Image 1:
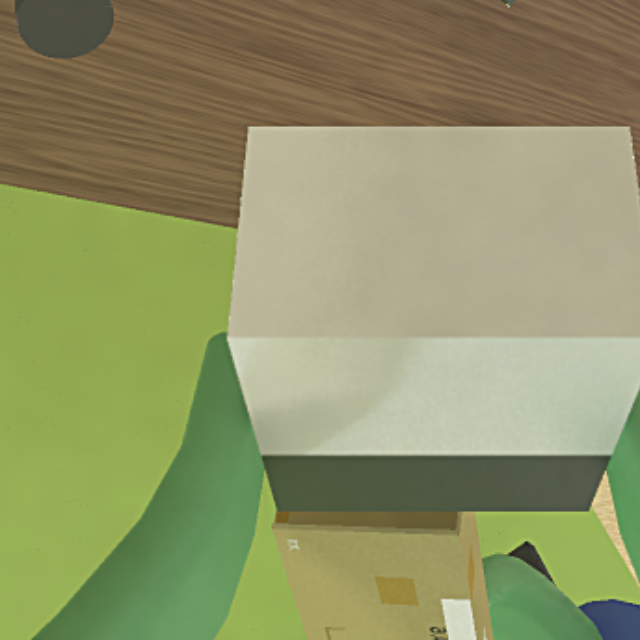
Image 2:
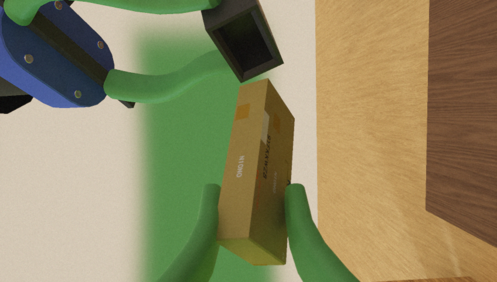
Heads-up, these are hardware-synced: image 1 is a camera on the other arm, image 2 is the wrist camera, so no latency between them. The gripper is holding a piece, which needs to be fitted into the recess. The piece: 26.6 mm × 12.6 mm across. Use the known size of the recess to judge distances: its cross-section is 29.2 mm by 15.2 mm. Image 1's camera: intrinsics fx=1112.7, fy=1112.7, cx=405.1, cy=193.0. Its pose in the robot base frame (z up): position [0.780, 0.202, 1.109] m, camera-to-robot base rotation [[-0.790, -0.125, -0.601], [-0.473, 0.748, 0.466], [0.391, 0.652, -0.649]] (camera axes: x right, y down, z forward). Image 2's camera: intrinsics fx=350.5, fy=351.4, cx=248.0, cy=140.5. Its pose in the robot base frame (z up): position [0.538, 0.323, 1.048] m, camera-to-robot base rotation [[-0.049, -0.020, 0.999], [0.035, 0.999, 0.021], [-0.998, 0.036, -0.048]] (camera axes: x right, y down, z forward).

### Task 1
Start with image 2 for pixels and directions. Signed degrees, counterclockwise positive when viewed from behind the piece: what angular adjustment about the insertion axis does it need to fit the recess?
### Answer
-6

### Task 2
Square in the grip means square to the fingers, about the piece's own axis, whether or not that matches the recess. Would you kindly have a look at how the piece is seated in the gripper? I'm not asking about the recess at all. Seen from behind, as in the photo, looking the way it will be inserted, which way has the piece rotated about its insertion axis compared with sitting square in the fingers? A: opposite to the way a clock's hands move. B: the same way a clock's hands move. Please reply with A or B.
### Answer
A

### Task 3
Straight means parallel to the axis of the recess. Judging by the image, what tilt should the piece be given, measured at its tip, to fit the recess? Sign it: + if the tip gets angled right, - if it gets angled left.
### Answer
-19°

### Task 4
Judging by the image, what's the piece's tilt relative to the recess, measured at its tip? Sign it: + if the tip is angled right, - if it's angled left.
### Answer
19°

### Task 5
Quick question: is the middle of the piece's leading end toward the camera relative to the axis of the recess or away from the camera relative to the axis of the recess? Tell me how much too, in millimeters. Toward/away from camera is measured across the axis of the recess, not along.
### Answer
8.1 mm away

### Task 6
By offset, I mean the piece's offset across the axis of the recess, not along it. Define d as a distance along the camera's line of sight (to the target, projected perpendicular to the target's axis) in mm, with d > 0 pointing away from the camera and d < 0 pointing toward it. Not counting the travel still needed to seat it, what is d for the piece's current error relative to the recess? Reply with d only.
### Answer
8.1

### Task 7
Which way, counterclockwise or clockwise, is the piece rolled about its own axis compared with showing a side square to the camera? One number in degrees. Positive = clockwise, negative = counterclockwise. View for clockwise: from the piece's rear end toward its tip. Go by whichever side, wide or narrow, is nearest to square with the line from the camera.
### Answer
-30
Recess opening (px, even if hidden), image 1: (431, 421)
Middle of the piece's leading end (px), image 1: (370, 492)
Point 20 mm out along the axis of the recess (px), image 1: (428, 478)
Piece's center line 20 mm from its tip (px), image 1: (389, 574)
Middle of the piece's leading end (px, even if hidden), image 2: (268, 102)
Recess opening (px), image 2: (248, 48)
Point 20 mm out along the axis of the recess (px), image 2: (259, 81)
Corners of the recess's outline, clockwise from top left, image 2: (217, 32), (251, 15), (274, 61), (244, 75)
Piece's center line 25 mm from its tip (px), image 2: (262, 153)
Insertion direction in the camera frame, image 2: [-0.22, -0.81, 0.54]
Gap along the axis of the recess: 25.2 mm
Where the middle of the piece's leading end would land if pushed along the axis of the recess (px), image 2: (254, 60)
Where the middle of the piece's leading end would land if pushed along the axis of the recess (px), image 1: (365, 421)

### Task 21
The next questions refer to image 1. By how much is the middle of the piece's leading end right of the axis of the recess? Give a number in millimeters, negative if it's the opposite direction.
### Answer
-8.2

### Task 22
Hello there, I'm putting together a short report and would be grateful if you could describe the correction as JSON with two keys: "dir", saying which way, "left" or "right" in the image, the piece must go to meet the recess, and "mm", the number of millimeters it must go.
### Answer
{"dir": "right", "mm": 8.2}
